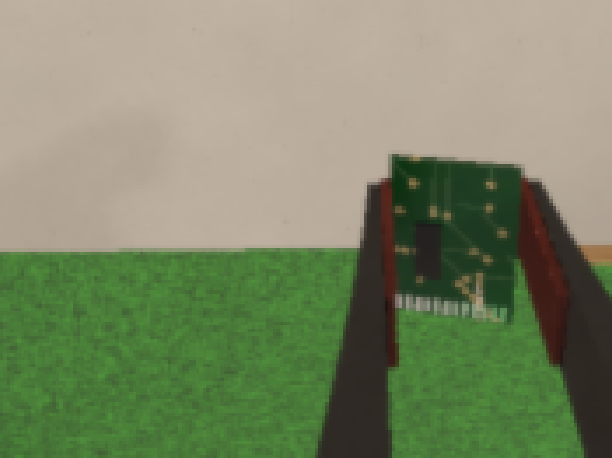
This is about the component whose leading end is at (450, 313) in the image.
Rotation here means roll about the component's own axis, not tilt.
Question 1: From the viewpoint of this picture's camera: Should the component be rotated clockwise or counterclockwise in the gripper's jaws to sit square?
counterclockwise

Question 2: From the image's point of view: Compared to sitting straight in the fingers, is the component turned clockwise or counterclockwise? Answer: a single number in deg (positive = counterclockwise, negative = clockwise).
-11.3

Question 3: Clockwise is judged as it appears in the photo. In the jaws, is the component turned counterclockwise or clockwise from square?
clockwise
